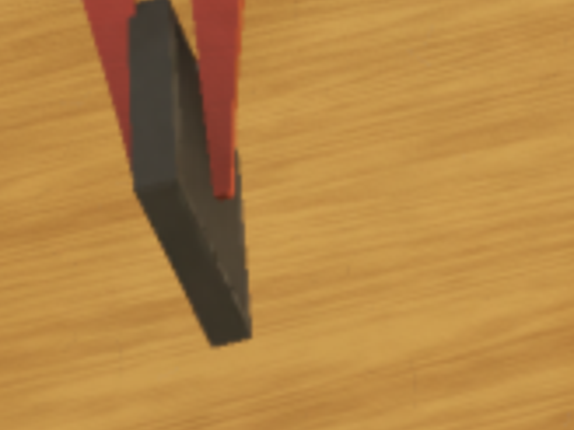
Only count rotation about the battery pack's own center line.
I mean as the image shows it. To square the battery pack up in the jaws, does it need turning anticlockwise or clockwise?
Clockwise
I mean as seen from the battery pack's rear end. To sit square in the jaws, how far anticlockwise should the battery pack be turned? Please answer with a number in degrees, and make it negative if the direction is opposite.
10.1
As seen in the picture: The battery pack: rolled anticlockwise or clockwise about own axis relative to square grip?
Anticlockwise
